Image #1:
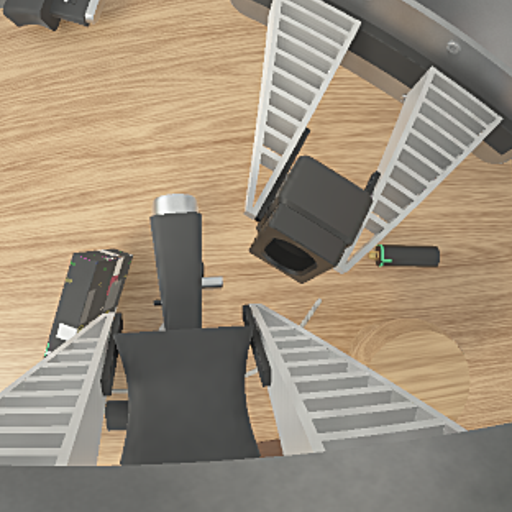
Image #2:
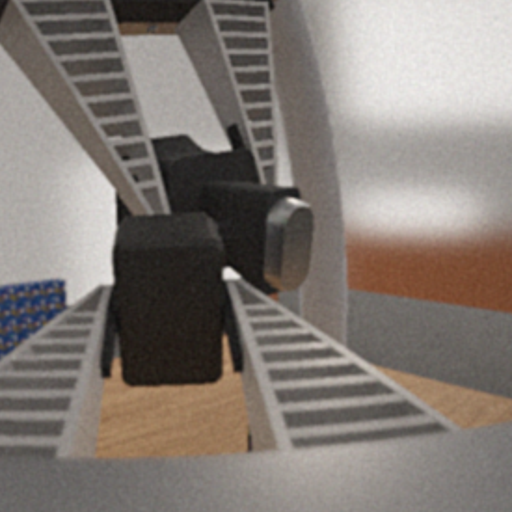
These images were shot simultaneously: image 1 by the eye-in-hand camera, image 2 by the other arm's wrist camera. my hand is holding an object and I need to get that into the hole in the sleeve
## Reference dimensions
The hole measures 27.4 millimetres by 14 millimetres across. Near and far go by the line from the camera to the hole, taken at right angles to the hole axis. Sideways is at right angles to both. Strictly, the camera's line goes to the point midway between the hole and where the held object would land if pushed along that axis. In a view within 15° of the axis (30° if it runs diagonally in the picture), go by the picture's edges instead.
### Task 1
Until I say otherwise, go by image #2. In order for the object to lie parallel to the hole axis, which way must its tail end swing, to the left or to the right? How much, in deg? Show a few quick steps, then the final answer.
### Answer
Leading end at (297, 249)
50 mm back along its center line: (188, 204)
If it were straight, that would be at (264, 197)
The difference has a component of 75.9 px to the left
At about 2.86 px/mm, that's 75.9 / 2.86 = 26.5 mm
Its tail end leans asin(26.5 / 50) = 32° that way, so its leading end points to the right
Answer: Right, 32 degrees
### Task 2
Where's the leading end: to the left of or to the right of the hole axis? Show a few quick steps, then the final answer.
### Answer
Leading end at (297, 249), hole at (168, 276)
Gap along the axis ≈ 5.2 mm
Pushed straight in, it lands at (302, 256)
Its miss has a component of 134.1 px to the right
Scale that way ≈ 3.77 px/mm
Offset = 134.1 / 3.77 = 35.6 mm
Answer: Right
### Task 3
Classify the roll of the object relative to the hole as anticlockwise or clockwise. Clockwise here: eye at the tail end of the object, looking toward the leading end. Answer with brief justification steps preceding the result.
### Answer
Across its leading end, its midline runs from (293, 290) to (301, 206)
Matched to the hole, that would run from (295, 289) to (300, 206)
So it's rolled about 2° anticlockwise
Answer: Anticlockwise
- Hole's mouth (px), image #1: (287, 258)
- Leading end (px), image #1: (174, 208)
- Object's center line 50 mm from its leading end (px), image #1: (186, 382)
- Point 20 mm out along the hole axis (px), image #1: (255, 316)
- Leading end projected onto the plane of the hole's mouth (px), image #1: (183, 193)
